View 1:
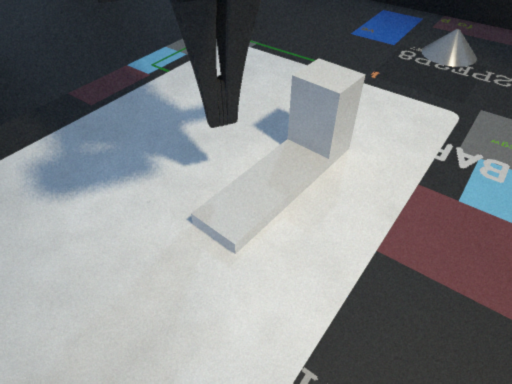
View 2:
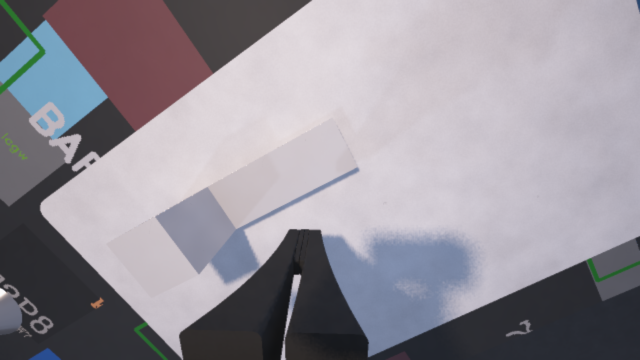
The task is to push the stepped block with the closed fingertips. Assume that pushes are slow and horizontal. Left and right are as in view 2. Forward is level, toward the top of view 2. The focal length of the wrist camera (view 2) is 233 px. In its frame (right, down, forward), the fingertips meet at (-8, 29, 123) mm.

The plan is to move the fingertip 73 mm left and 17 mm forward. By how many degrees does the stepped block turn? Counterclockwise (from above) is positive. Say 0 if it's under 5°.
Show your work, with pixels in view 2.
The push goes from (305, 234) to (163, 203).
In view 2, it goes mostly left.
The center of mass is at (220, 211). Projected to the push's height, it's at (200, 229).
The push's line passes above the center of mass.
Pushing left, above the center of mass, turns it counterclockwise.
Answer: 10
